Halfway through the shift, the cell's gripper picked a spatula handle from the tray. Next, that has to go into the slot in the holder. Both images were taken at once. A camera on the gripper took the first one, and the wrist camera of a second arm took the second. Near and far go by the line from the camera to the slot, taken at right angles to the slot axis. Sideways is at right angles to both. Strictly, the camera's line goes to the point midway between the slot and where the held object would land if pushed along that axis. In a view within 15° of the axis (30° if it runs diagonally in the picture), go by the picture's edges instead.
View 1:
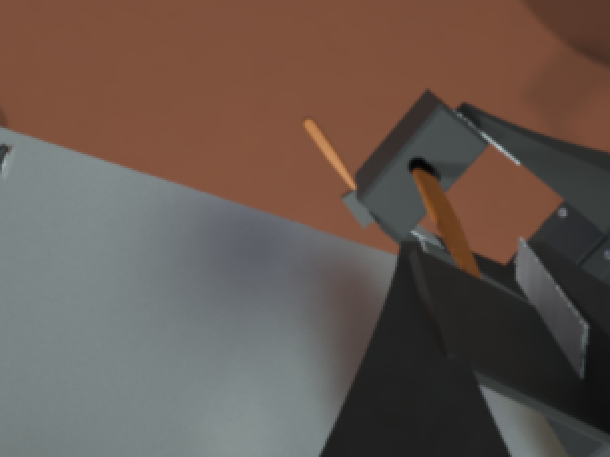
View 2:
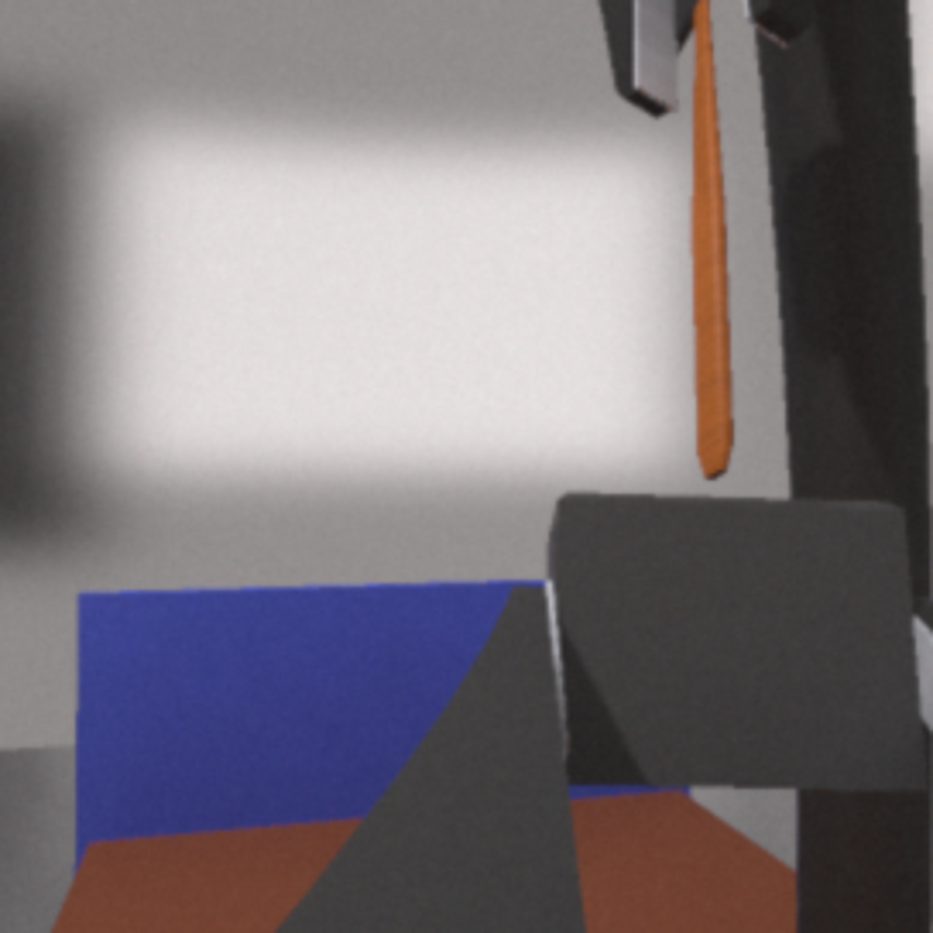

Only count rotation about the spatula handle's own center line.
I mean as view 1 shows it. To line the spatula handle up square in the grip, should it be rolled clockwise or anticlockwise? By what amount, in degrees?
anticlockwise, 27.8°
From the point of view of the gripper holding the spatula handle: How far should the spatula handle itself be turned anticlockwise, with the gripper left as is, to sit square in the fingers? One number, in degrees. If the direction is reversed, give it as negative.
27.8
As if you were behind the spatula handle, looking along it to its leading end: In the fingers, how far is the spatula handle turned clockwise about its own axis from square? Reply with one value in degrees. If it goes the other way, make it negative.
27.8
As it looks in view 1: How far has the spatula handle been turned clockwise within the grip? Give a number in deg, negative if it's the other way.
27.8
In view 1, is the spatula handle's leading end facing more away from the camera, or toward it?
away
